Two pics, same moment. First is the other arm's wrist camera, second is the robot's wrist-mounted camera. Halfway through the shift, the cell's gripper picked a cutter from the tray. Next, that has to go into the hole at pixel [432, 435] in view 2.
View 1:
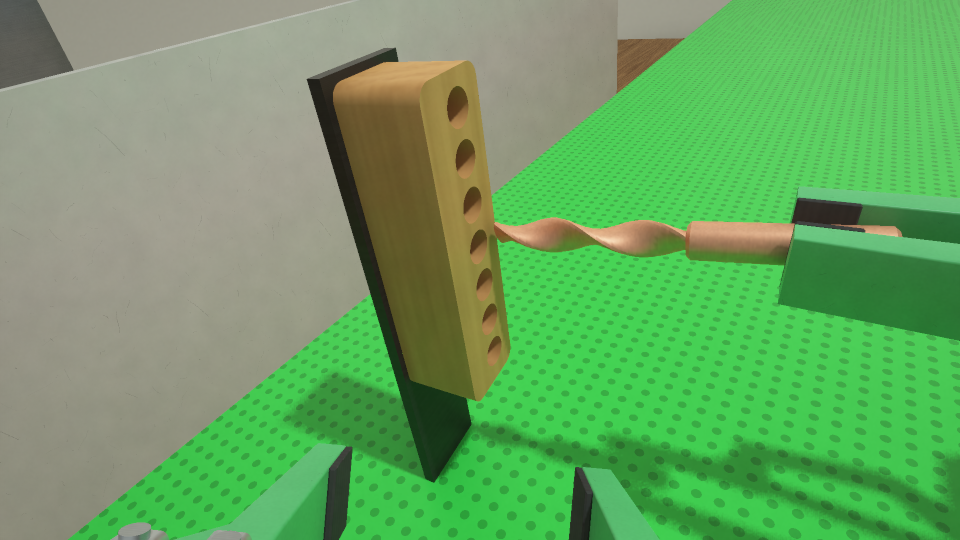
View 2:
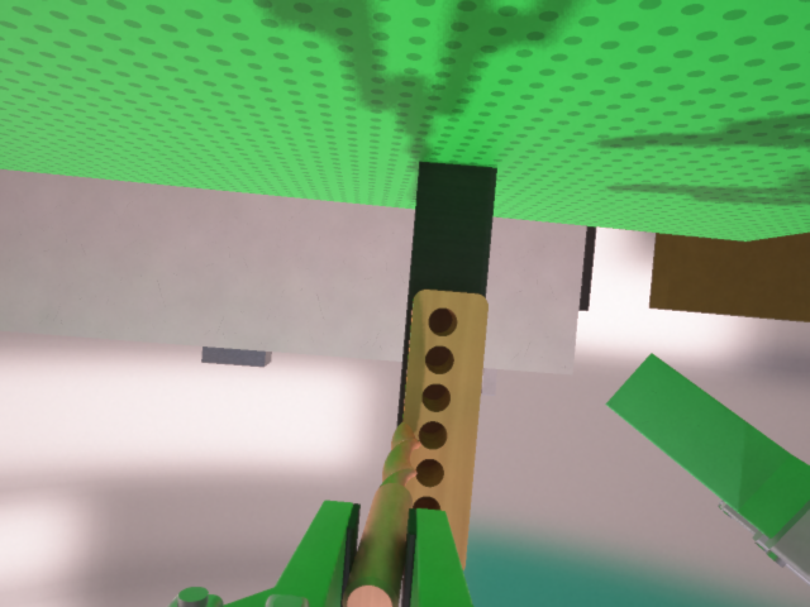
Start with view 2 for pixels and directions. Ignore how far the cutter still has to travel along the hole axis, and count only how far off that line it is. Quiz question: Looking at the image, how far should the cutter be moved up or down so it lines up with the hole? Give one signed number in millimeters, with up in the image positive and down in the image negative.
-0.8 mm
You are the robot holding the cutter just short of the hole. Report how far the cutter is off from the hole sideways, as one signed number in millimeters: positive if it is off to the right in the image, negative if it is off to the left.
-10.8 mm
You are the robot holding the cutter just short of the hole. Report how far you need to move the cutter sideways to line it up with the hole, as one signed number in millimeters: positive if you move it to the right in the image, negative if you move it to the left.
+10.8 mm
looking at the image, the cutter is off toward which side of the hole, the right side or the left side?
the left side
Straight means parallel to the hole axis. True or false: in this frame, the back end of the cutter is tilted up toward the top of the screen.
False
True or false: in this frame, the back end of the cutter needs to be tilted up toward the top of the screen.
True
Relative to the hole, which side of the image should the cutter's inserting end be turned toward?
Left
